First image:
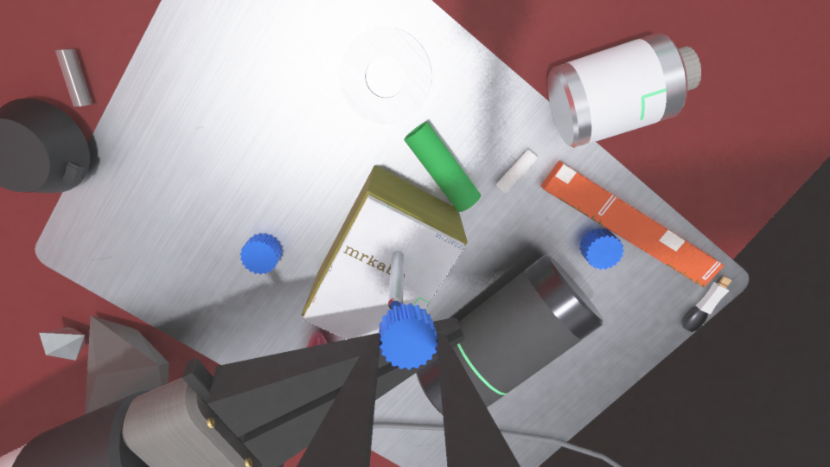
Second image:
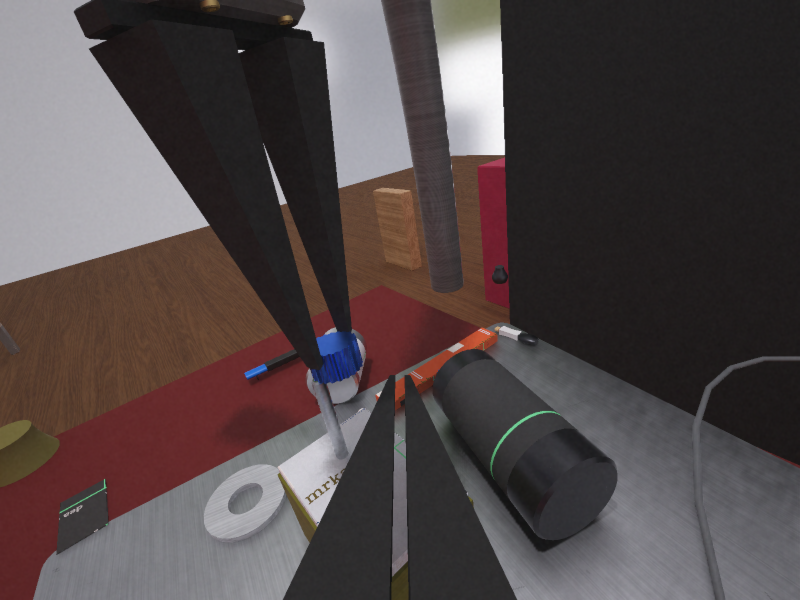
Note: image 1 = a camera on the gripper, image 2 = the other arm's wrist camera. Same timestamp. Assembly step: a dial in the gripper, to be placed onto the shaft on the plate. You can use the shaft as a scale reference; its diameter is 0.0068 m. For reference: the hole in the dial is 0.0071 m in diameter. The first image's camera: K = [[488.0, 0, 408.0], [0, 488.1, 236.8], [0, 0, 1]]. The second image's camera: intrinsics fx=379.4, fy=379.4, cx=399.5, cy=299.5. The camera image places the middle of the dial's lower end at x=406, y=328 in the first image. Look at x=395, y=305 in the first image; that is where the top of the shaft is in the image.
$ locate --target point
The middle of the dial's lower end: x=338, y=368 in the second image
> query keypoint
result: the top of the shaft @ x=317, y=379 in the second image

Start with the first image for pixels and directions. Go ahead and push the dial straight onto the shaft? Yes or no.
No. Swing the dial's back end 5° left and 5° away from the camera, pivoting on its leading end. Move the dial 5.1 mm left and 9.4 mm toward the camera. Then guide it straight on.
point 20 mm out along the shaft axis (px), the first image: x=394, y=330
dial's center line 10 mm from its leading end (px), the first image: x=408, y=339
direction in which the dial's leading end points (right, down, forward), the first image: [-0.09, -0.30, 0.95]
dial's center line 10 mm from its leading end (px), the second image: x=332, y=350
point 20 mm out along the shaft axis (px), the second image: x=306, y=344
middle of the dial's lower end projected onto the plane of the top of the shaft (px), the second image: x=339, y=374
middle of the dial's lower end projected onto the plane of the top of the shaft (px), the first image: x=406, y=323
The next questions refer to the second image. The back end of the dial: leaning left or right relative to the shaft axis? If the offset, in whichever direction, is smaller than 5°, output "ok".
ok
